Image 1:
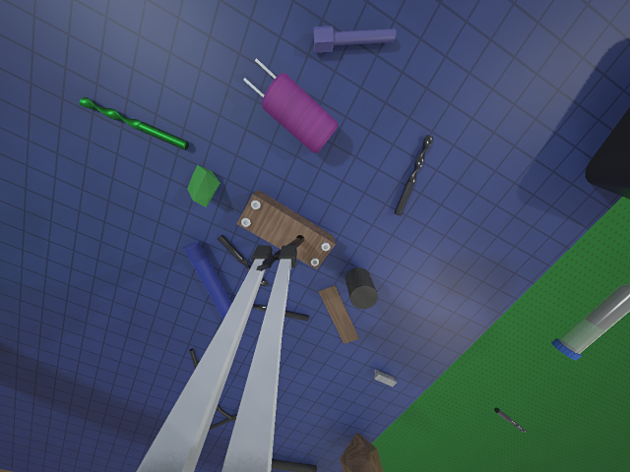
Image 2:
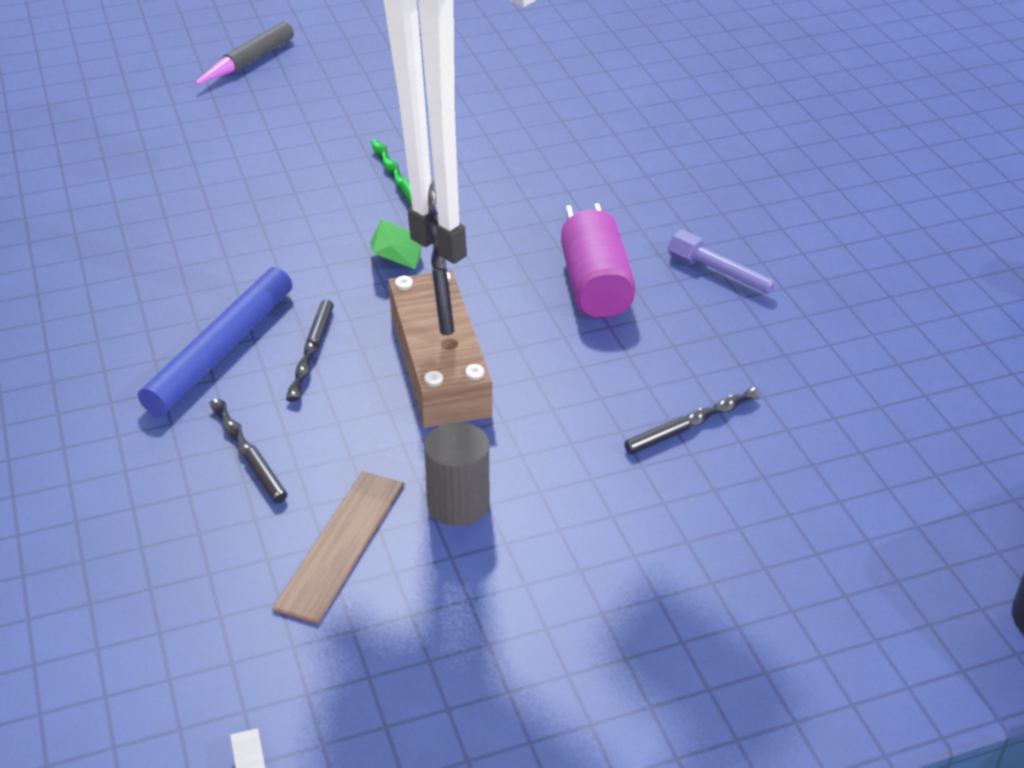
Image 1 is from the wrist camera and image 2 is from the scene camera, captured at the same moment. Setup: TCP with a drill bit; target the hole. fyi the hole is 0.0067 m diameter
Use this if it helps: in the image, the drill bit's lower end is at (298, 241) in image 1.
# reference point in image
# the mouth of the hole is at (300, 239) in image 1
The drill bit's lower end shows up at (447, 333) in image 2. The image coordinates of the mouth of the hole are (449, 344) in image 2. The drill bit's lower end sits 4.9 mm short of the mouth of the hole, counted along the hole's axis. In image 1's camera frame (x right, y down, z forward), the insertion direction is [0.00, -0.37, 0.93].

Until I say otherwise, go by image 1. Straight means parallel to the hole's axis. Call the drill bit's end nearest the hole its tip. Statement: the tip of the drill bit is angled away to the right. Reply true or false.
true
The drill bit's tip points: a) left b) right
b
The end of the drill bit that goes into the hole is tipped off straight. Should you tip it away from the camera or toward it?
toward
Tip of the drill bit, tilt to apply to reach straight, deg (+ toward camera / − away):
5°
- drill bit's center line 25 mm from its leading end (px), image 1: (285, 250)
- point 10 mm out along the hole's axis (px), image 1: (299, 244)
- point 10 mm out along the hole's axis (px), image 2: (448, 323)
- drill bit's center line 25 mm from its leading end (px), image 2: (439, 272)
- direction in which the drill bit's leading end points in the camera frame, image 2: [0.10, 0.91, 0.41]
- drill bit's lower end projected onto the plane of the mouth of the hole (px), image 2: (447, 343)
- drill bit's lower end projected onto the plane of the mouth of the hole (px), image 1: (299, 239)
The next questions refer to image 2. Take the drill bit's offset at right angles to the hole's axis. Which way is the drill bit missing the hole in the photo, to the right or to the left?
It's missing it to the left.
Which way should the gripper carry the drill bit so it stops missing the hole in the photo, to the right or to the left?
It should carry it to the right.
